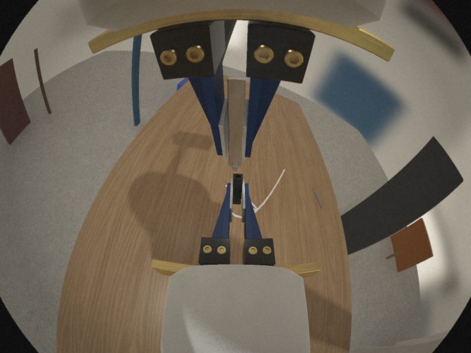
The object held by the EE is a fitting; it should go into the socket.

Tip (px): x=235, y=169
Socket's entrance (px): x=237, y=176
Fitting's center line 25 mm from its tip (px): x=235, y=141
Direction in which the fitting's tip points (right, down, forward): [-0.01, 0.64, 0.77]
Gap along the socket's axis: 13.0 mm
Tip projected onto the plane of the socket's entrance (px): x=235, y=181
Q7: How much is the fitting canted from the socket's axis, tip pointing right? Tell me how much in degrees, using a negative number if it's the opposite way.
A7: 0
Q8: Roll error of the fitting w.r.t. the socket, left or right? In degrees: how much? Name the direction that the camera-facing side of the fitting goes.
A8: Hard to tell from this view: probably between 18° left and 35° right. I'd look again from closer, or from another side.
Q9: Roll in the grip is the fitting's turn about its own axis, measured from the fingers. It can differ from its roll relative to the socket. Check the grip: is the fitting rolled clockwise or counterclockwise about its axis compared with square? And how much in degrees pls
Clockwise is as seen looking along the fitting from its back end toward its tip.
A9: Hard to tell from this view: somewhere between 33° clockwise and 20° counterclockwise. I'd look again from closer, or from another side.
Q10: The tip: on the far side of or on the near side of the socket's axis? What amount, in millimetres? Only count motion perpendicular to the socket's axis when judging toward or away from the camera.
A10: 5.0 mm to the near side
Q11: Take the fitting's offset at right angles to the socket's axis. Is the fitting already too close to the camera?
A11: Yes
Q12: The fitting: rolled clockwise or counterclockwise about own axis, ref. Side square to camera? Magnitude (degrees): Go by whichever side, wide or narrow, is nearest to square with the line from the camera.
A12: Can't tell exactly from this view: somewhere between 39° clockwise and 13° counterclockwise. A closer look or another angle would help.
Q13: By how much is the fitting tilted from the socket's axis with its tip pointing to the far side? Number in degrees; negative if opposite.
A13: 0
